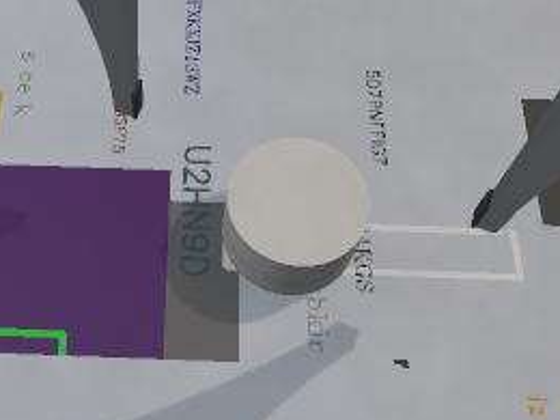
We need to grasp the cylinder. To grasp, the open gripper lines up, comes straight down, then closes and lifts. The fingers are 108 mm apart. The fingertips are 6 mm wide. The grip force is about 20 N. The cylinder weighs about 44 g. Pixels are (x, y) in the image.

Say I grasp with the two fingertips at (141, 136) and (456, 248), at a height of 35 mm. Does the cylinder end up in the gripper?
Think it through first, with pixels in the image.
Way in: clear.
Between the pads: nothing. They close 8 mm short of it.
Answer: No.
